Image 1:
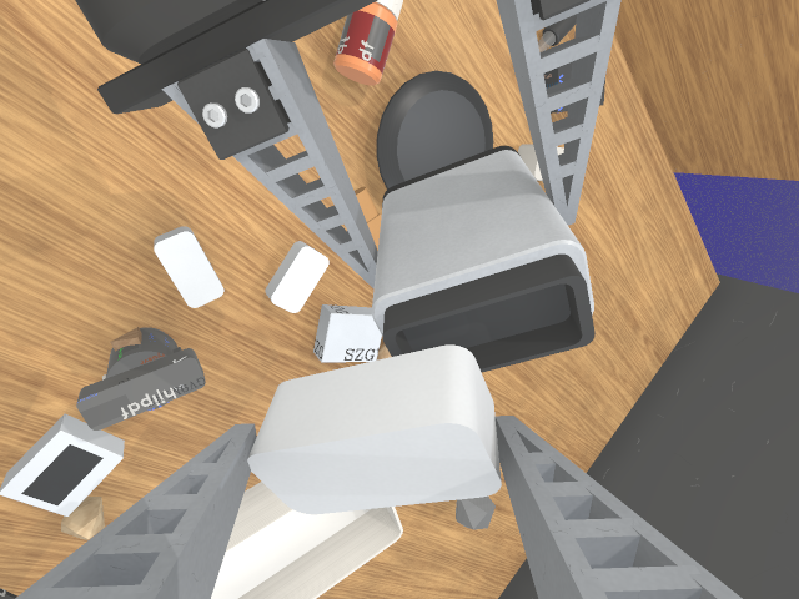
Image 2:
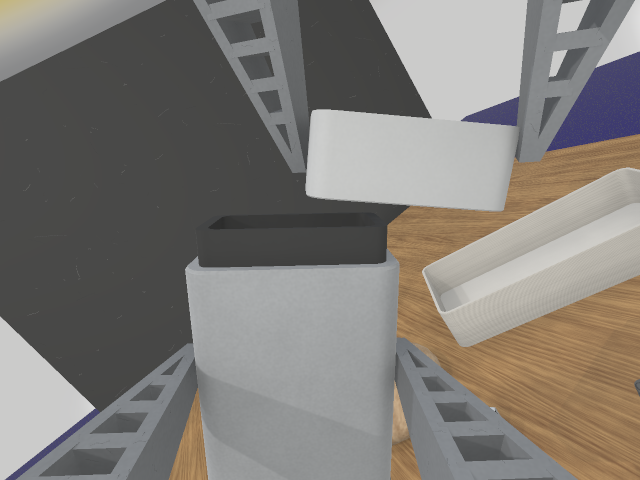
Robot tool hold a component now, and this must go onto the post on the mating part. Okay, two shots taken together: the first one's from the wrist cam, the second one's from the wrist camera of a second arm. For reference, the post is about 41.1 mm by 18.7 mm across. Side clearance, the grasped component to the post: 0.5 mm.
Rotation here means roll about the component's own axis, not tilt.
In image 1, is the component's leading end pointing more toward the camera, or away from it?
away

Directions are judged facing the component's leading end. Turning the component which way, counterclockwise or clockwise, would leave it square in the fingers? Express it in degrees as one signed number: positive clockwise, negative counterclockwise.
-22

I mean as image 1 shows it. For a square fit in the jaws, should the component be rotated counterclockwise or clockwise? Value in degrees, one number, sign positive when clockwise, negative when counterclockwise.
+22
